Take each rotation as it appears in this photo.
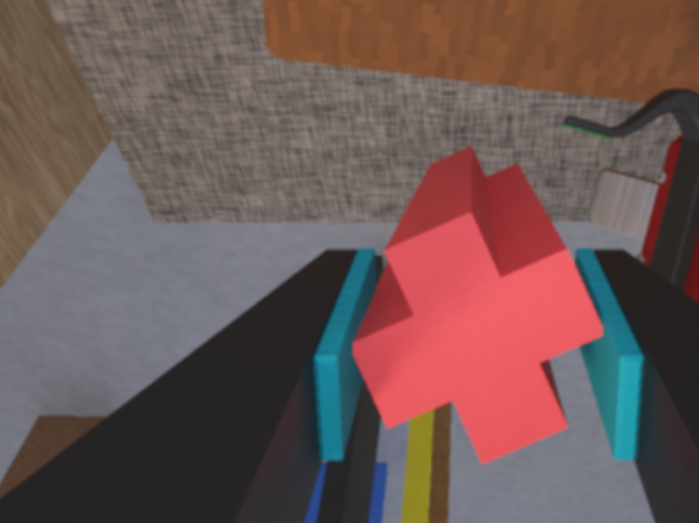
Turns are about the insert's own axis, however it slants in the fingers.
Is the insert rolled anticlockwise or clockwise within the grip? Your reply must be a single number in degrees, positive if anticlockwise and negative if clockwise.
24.1
